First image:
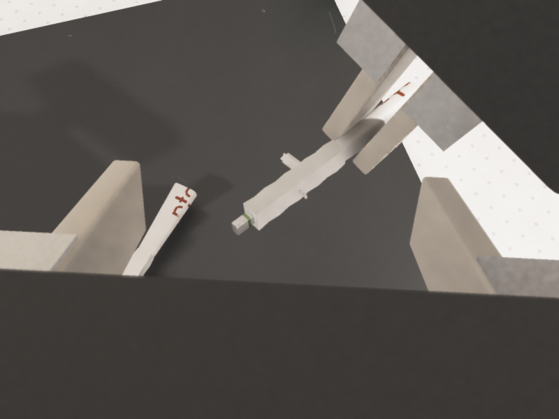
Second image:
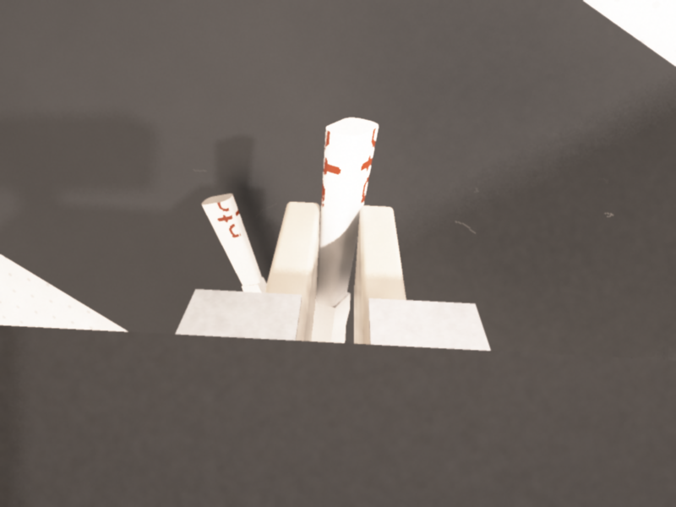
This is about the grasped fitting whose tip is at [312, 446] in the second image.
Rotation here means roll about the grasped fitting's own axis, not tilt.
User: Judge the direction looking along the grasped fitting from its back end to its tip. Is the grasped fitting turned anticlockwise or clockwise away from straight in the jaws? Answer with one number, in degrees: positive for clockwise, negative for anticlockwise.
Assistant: 26
